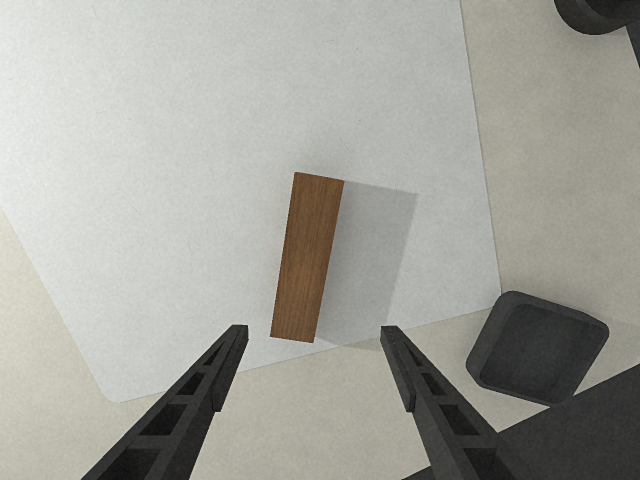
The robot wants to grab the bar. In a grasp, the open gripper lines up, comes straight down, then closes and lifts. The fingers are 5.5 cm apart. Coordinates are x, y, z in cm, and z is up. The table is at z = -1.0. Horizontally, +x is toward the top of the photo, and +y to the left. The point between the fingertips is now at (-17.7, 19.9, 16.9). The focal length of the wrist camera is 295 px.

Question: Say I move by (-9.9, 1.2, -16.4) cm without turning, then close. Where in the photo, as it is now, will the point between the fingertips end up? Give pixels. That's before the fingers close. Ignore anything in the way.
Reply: (304, 333)

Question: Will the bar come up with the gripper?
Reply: No.

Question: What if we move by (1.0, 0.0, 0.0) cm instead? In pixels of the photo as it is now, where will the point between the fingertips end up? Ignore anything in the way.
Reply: (314, 311)

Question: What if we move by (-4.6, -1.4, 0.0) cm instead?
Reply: (346, 422)

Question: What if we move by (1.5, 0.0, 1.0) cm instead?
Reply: (314, 311)

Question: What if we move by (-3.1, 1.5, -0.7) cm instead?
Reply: (283, 384)

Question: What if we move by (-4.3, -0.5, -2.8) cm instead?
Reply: (325, 375)

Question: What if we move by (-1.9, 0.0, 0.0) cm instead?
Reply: (314, 372)

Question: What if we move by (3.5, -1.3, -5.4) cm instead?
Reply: (337, 225)

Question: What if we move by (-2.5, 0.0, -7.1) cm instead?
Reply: (315, 308)
